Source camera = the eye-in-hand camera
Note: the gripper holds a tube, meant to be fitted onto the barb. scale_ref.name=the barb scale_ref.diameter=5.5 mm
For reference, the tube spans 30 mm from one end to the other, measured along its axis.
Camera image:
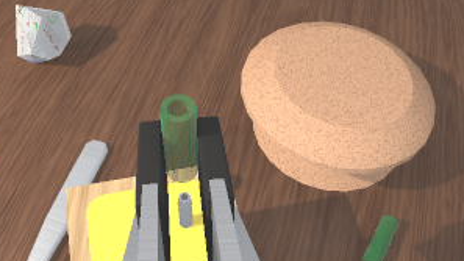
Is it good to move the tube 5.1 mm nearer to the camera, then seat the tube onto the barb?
Not yet. That move goes the wrong way. Shift the tube 5.1 mm further from the camera. Then guide it straight on.
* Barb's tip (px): (184, 197)
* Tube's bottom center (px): (182, 169)
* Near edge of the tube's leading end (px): (183, 183)
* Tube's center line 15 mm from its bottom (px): (180, 141)
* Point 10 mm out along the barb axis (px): (183, 182)
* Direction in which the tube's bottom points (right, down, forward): [0.01, 0.53, 0.85]
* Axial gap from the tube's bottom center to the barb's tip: 25.2 mm
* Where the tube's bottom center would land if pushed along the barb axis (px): (184, 209)
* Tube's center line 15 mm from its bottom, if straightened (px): (180, 141)
